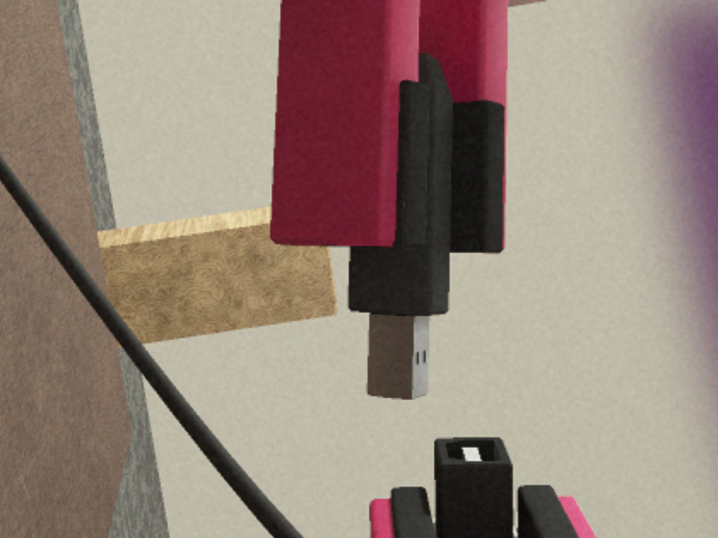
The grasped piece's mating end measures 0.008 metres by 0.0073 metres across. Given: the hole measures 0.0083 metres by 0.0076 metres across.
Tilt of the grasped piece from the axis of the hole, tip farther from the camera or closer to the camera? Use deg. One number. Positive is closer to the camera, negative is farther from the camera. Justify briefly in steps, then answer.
If it were straight, the grasped piece would be seen about 72° from end-on
It's seen about 83° from end-on
Its rear end leans 83 - 72 = 11° farther from the camera, so its tip points closer to the camera
=> 11
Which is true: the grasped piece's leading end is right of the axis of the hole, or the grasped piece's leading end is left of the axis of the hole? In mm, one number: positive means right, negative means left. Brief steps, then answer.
Tip at x=396, y=395, hole at x=472, y=450
Gap along the axis ≈ 8.7 mm
Pushed straight in, it lands at x=397, y=453
Its miss has a component of 74.9 px left
Scale that way ≈ 6.78 px/mm
Offset = 74.9 / 6.78 = 11.0 mm
=> -11.0
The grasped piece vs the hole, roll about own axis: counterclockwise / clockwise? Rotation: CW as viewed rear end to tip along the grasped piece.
clockwise
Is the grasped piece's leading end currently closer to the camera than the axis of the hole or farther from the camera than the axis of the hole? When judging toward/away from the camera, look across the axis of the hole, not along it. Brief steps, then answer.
Tip at x=396, y=395, hole at x=472, y=450
Gap along the axis ≈ 8.7 mm
Pushed straight in, it lands at x=397, y=453
Its miss has a component of 4.4 px closer to the camera
Scale that way ≈ 2.56 px/mm
Offset = 4.4 / 2.56 = 1.7 mm
=> closer
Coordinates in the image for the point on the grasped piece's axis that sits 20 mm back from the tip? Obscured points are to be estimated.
x=400, y=258
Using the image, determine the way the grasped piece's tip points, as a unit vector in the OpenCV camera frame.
[-0.04, 0.99, -0.15]
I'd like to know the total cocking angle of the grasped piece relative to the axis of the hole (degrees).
12 degrees
